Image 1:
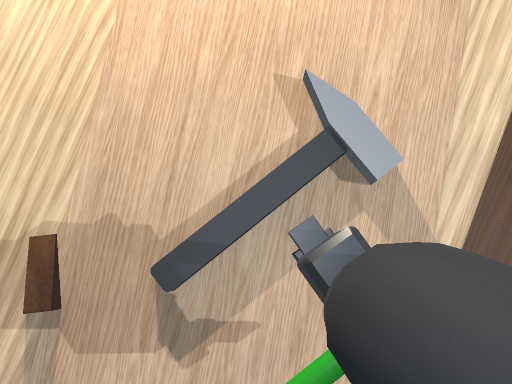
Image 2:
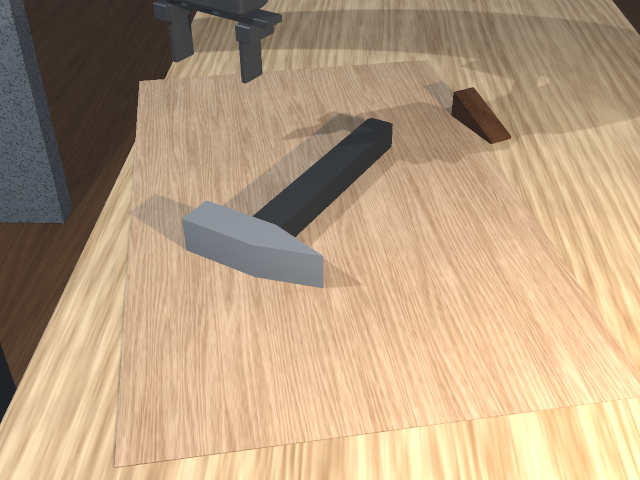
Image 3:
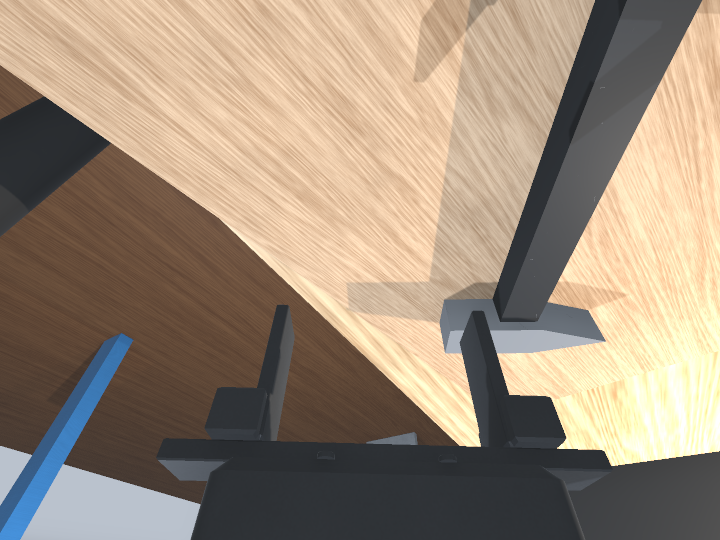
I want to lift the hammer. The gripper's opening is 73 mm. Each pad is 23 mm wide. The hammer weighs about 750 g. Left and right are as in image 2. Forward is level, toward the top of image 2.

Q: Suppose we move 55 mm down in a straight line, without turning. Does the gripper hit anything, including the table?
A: No
